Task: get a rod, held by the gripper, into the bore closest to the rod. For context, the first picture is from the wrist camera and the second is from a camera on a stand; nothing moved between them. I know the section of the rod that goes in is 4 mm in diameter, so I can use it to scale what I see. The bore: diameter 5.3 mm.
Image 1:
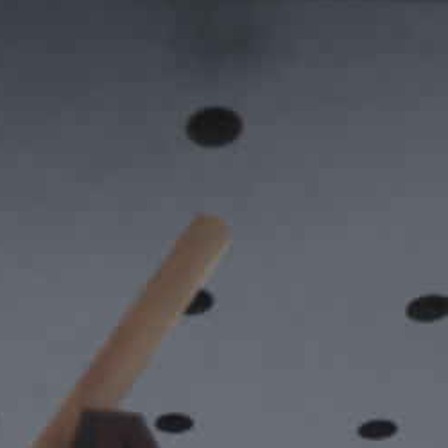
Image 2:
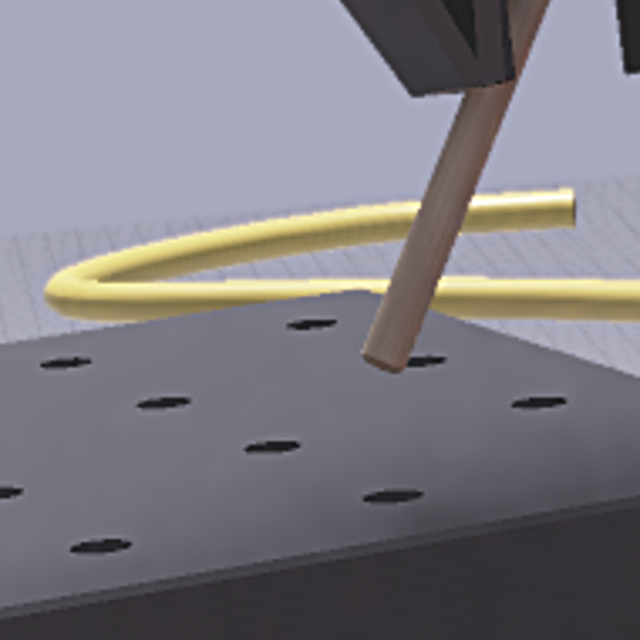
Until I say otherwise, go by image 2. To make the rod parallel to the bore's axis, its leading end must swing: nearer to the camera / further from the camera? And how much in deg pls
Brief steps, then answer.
If it were straight, the rod would be seen about 79° from end-on
It's seen about 91° from end-on
Its rear end leans 91 - 79 = 12° further from the camera, so its leading end points nearer to the camera
Answer: 12 degrees further
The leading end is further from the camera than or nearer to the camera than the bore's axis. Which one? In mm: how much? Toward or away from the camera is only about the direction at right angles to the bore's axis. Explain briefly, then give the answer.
Image 2: leading end at (380, 368), bore at (392, 496)
Image 1: leading end at (214, 226), bore at (214, 127)
Let g be the gap along the axis, d the offset away from image 2's camera, and s the offset to the right in image 2
s ≈ -0.2 mm
In image 2 it looks 10.9 mm out along the axis: 0.98 g + 0.21 d = 10.9
In image 1 it looks 0.0 mm across the axis (right is positive): -0.48 d - 0.88 s = 0.0
Solving: g = 11.0 mm, d = 0.4 mm
Answer: 0.4 mm further
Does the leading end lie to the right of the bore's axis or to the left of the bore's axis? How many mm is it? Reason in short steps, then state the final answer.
Leading end at (380, 368), bore at (392, 496)
Gap along the axis ≈ 11.0 mm
Pushed straight in, it lands at (390, 495)
Its miss has a component of 2.1 px to the left
Scale that way ≈ 11.64 px/mm
Offset = 2.1 / 11.64 = 0.2 mm
Answer: 0.2 mm left
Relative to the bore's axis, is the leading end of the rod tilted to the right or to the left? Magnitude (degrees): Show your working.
Leading end at (380, 368)
30 mm back along its center line: (508, 44)
If it were straight, that would be at (351, 22)
The difference has a component of 155.9 px to the right
At about 11.62 px/mm, that's 155.9 / 11.62 = 13.4 mm
Its rear end leans asin(13.4 / 30) = 27° that way, so its leading end points to the left
Answer: 27 degrees left
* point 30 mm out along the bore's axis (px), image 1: (216, 405)
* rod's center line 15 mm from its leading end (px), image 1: (130, 347)
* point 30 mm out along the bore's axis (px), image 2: (363, 150)
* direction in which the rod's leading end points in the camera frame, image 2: [-0.37, 0.92, -0.14]
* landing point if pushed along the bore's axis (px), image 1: (213, 131)
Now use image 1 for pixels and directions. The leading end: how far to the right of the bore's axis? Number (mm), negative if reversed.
0.0
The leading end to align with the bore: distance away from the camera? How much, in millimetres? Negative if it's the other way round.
-0.4
